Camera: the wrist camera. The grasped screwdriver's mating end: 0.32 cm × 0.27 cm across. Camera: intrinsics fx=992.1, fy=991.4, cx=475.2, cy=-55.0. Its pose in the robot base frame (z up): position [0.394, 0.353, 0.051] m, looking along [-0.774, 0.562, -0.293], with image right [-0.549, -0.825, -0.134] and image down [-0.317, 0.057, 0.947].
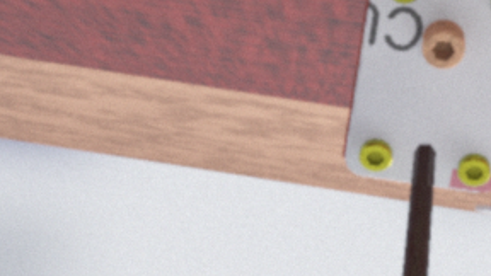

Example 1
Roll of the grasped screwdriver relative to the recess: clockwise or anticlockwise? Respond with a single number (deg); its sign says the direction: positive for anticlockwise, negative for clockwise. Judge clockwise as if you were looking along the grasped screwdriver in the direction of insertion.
10

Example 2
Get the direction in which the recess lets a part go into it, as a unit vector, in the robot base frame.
[-0.61, 0.52, -0.60]

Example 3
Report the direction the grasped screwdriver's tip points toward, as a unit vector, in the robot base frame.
[-0.60, 0.50, -0.62]

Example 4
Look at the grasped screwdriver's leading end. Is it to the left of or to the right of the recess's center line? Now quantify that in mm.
2.0 mm left

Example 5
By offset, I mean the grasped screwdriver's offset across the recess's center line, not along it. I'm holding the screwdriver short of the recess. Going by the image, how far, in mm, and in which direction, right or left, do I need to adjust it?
2.0 mm, right

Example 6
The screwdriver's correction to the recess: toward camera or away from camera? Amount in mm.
Toward camera, 1.1 mm.
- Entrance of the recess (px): [443, 50]
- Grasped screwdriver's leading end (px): [425, 151]
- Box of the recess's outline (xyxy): [432, 40, 454, 60]
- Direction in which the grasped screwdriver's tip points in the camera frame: [0.00, -0.37, 0.93]
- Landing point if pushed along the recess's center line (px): [431, 55]
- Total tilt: 1°
